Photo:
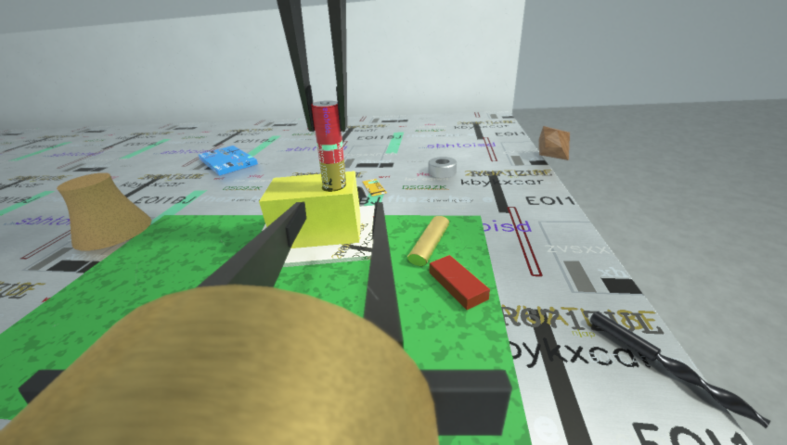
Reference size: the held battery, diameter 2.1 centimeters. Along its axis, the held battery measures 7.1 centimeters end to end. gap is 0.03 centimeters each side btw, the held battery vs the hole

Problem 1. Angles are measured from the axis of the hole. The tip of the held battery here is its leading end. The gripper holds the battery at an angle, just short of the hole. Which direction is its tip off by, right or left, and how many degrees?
Left, 2.5 degrees
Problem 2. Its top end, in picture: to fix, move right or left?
left
